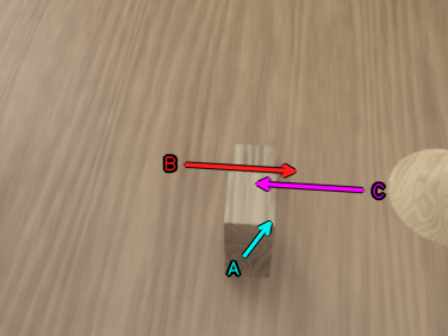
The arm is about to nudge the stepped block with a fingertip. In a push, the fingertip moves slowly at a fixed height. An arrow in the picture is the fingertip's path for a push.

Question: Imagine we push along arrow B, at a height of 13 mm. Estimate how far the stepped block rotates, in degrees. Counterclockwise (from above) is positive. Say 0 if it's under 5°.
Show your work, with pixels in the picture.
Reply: The push goes from (186, 164) to (293, 171).
In the picture, it goes mostly right.
The center of mass is at (250, 213). Projected to the push's height, it's at (250, 222).
The push's line passes above the center of mass.
Pushing right, above the center of mass, turns it clockwise.
Answer: -45
